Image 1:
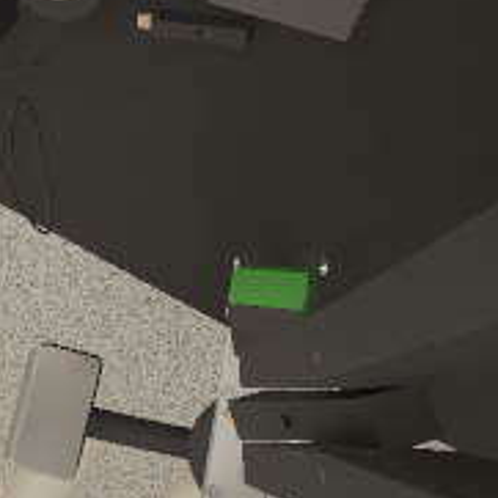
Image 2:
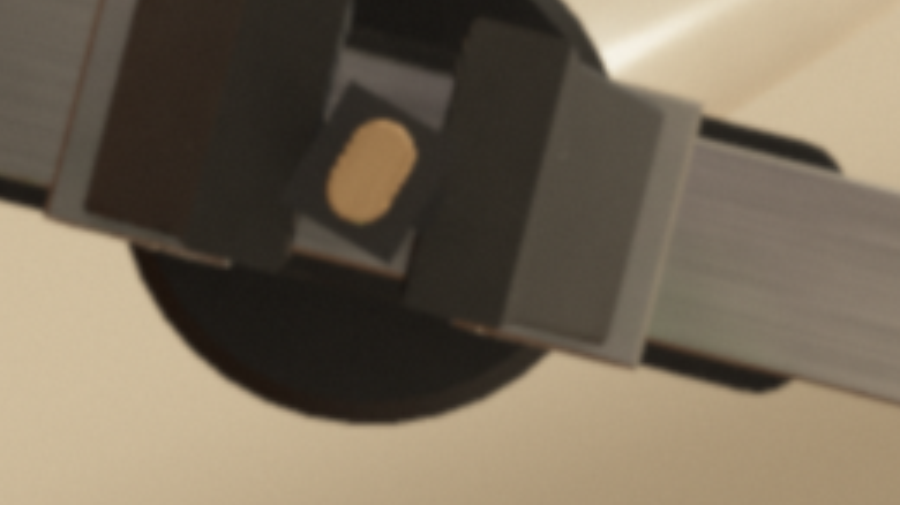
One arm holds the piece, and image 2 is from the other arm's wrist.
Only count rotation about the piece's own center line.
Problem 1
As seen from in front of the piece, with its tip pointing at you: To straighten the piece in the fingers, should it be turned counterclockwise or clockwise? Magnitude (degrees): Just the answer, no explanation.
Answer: 16.3° counterclockwise
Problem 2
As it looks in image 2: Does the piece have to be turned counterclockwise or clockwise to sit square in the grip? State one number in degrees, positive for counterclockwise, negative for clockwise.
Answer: 16.3
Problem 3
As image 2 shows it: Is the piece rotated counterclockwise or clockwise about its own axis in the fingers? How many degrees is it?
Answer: 16.3° clockwise
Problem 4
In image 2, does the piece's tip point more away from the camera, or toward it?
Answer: toward
